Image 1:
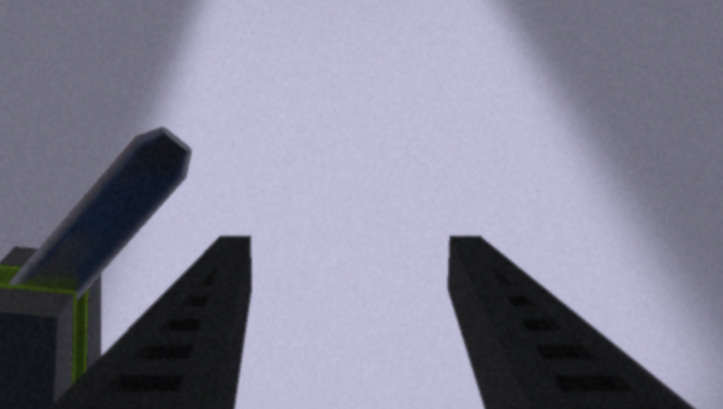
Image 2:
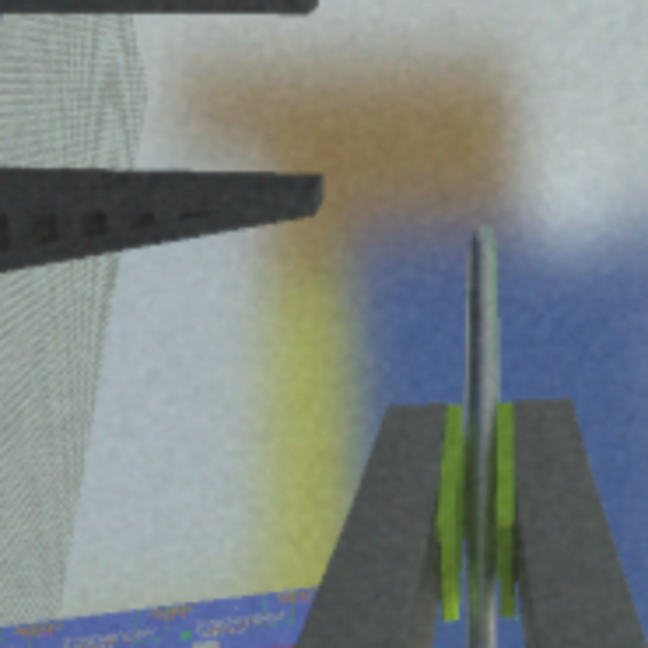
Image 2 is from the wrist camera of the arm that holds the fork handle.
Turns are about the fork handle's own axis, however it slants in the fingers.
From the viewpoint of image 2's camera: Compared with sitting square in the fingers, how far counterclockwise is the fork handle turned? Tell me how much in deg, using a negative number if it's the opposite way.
-8.1
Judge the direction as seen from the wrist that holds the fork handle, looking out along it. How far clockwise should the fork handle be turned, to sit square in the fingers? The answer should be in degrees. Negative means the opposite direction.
-8.1
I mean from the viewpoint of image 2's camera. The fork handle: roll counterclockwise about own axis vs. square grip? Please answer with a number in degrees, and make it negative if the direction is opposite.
-8.1
